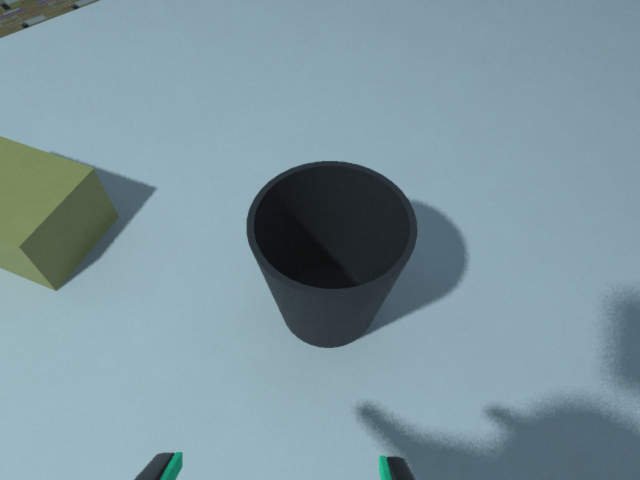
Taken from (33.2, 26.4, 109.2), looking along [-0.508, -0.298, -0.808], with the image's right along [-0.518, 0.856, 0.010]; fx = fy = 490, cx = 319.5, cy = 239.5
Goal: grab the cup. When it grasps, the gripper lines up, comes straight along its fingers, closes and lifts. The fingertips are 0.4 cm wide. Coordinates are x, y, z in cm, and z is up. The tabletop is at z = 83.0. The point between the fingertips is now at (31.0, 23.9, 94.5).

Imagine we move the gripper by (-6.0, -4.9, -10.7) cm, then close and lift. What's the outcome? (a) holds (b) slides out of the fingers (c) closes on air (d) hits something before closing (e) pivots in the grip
c

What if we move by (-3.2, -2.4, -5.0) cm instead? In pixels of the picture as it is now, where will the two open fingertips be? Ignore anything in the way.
(216, 383) and (350, 385)

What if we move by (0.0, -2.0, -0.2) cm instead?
(131, 422) and (316, 425)
